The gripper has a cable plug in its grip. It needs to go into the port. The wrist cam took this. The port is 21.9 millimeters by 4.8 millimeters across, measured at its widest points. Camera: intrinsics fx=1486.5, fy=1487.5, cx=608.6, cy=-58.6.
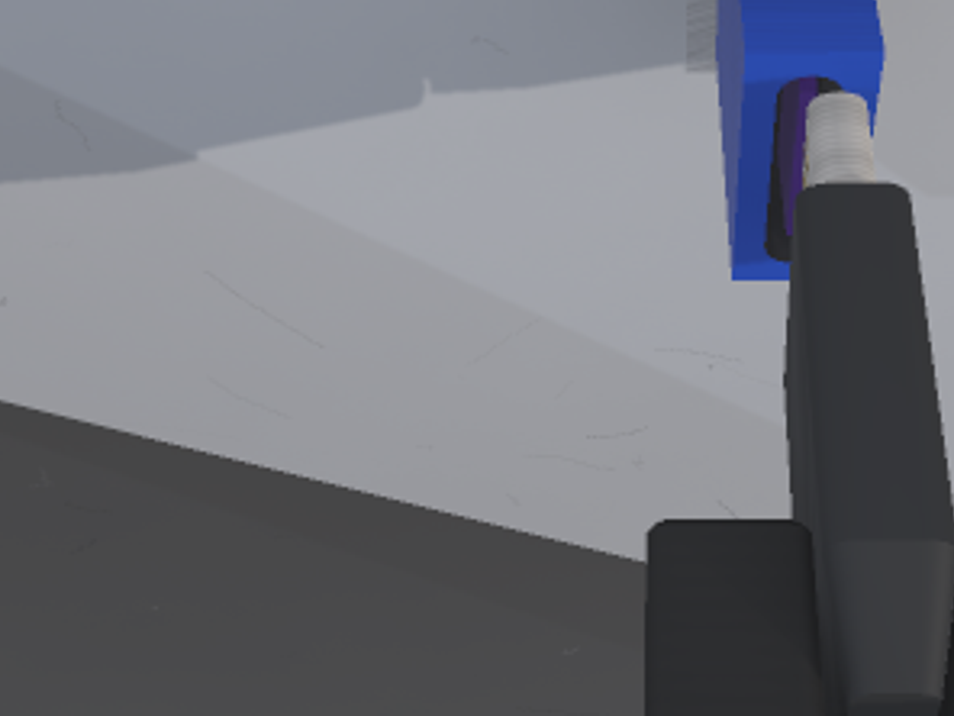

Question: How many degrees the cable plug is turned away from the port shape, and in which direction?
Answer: 2° counterclockwise

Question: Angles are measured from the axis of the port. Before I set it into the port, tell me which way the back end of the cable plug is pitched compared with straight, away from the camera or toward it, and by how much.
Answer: Away from the camera by 4°

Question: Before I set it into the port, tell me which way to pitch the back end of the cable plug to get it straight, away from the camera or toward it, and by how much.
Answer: Toward the camera by 4°

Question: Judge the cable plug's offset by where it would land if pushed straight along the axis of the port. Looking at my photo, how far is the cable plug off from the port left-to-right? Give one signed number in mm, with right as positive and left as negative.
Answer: +2.0 mm

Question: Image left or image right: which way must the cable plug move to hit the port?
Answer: Image left

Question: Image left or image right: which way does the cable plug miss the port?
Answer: Image right

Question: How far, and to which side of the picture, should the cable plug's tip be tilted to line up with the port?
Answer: 2° to the left

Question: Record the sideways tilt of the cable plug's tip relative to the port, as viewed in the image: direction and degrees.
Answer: Right, 2°
